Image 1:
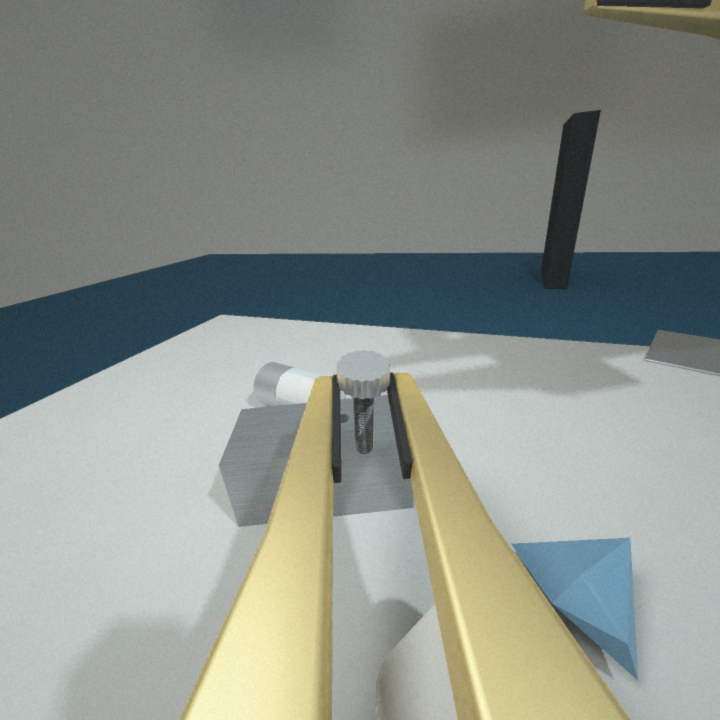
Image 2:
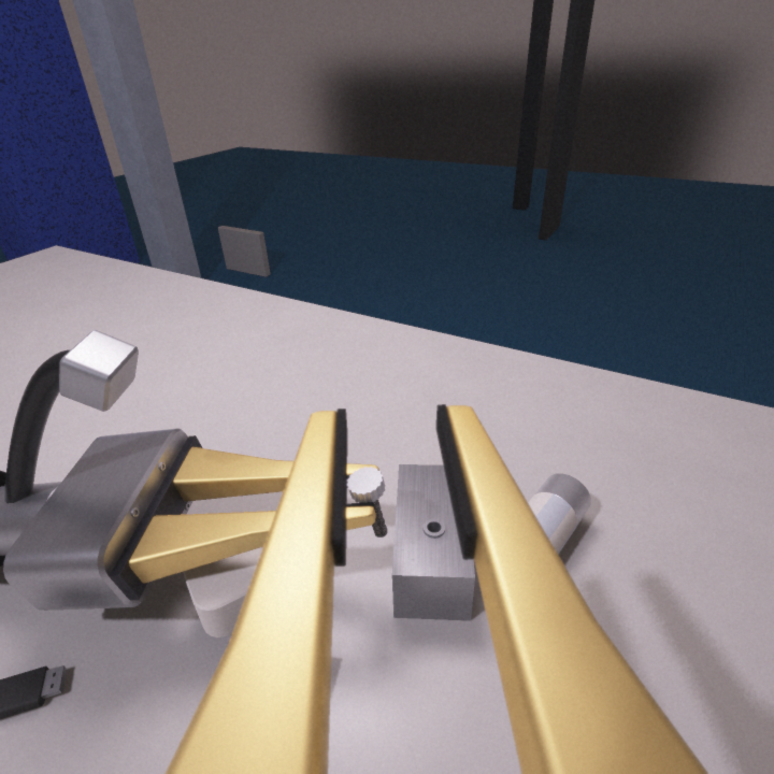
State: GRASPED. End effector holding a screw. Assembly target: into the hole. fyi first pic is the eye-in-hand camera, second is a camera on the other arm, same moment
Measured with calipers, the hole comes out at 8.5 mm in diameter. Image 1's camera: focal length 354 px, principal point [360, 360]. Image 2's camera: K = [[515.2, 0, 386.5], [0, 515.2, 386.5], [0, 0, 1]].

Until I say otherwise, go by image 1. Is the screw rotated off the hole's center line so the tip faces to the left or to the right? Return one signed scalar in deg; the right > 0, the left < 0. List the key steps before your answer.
Tip at [363, 447]
30 mm back along its center line: [363, 394]
If it were straight, that would be at [358, 387]
The difference has a component of 3.6 px to the right
At about 2.6 px/mm, that's 3.6 / 2.6 = 1.4 mm
Its top leans asin(1.4 / 30) = 3° that way, so its tip points to the left
So: -3
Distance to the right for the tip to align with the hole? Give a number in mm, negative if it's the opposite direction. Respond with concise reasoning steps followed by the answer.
Tip at [363, 447], hole at [341, 418]
Gap along the axis ≈ 5.2 mm
Pushed straight in, it lands at [364, 457]
Its miss has a component of 19.3 px to the right
Scale that way ≈ 2.12 px/mm
Offset = 19.3 / 2.12 = 9.1 mm
So: -9.1
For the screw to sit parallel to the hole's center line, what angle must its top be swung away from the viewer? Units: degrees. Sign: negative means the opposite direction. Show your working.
Tip at [363, 447]
30 mm back along its center line: [363, 394]
If it were straight, that would be at [358, 387]
The difference has a component of 6.5 px toward the viewer
At about 1.34 px/mm, that's 6.5 / 1.34 = 4.9 mm
Its top leans asin(4.9 / 30) = 9° that way, so its tip points away from the viewer
So: 9
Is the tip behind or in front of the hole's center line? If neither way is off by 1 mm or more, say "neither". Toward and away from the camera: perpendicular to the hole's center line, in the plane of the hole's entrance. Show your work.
Image 1: tip at [363, 447], hole at [341, 418]
Image 2: tip at [381, 532], hole at [434, 527]
Let g be the gap along the axis, d the offset away from image 1's camera, and s the offset to the right in image 1
s ≈ 9.1 mm
In image 1 it looks -13.4 mm out along the axis: 0.82 g + 0.57 d - 0.02 s = -13.4
In image 2 it looks -30.1 mm across the axis (right is positive): 1.0 d + 0.05 s = -30.1
Solving: g = 5.1 mm, d = -30.6 mm
So: in front
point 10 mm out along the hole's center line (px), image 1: [339, 402]
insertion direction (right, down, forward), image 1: [0.07, 0.90, 0.44]
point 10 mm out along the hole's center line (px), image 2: [434, 515]
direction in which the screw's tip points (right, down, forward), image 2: [0.19, 0.79, 0.58]
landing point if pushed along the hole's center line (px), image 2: [381, 538]
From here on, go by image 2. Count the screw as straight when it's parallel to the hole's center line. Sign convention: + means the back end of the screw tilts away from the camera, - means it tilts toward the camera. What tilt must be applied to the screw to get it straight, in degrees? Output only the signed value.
+2
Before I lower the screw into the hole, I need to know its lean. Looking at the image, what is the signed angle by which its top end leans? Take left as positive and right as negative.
9°
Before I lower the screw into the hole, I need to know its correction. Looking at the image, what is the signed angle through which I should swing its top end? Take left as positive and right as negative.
-9°
